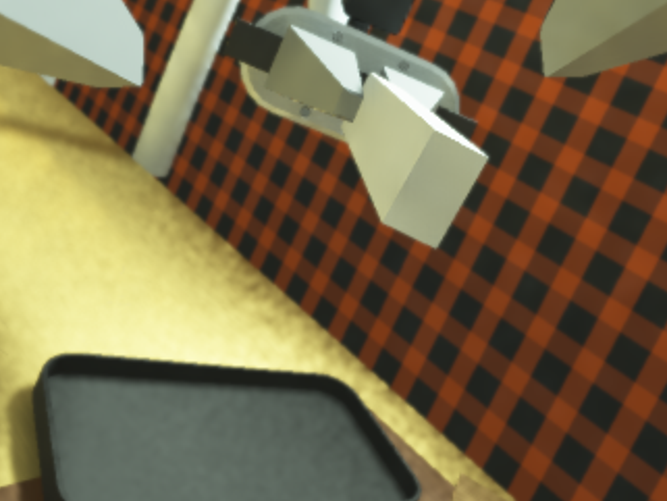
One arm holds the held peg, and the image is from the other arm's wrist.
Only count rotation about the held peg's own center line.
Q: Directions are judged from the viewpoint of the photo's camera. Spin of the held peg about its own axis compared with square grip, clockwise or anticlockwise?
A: Clockwise
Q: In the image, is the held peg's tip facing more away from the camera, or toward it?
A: Toward
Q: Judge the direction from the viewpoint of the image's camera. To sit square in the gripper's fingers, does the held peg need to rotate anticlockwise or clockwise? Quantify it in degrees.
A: Anticlockwise, 5.2 deg
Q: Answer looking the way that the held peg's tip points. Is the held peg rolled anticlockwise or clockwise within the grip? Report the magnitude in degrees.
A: Anticlockwise, 5.2 deg
